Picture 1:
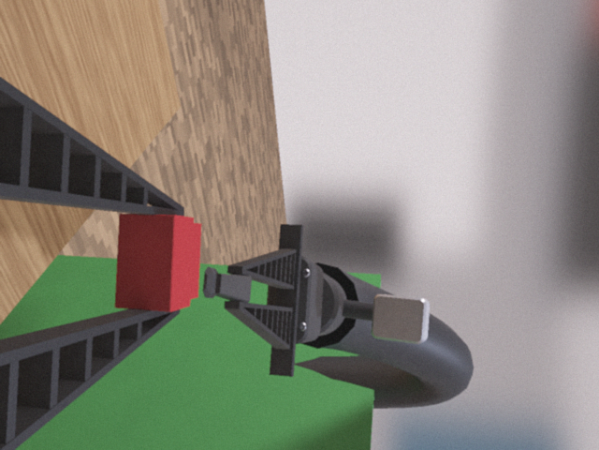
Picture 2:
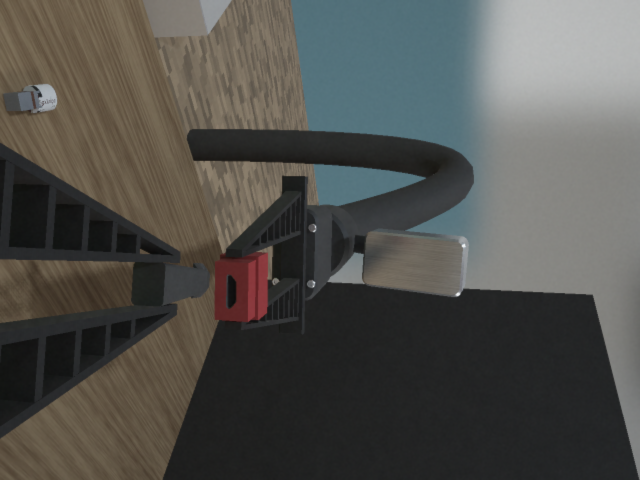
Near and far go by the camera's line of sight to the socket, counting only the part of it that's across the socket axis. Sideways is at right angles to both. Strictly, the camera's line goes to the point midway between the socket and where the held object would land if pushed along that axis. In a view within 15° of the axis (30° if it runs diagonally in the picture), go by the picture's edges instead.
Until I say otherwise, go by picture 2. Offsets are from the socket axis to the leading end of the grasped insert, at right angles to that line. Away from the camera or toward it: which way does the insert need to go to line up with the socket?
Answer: away

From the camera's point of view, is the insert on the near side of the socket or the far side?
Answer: The near side.

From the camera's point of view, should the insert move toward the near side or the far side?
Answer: Toward the far side.

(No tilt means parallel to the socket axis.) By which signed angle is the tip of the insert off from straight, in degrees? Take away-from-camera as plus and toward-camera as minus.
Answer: +4.4°

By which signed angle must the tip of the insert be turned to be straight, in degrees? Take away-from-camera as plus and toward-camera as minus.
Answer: -4.4°

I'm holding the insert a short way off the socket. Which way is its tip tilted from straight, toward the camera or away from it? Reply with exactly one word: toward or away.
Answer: away

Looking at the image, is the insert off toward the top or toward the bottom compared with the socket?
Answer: It's off toward the top of the image.

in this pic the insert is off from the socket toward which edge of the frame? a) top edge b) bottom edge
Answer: a

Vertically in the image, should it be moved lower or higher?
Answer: Lower

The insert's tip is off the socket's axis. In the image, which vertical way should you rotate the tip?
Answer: Up

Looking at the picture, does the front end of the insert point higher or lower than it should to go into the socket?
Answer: lower
